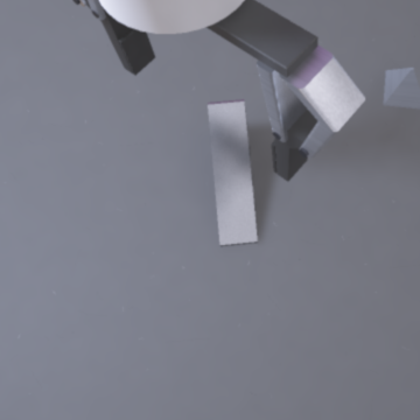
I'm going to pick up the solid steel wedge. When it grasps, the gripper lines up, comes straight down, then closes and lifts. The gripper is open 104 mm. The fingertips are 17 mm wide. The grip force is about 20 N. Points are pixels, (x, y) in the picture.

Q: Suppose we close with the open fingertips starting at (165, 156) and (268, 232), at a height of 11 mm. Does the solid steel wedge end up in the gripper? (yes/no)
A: no
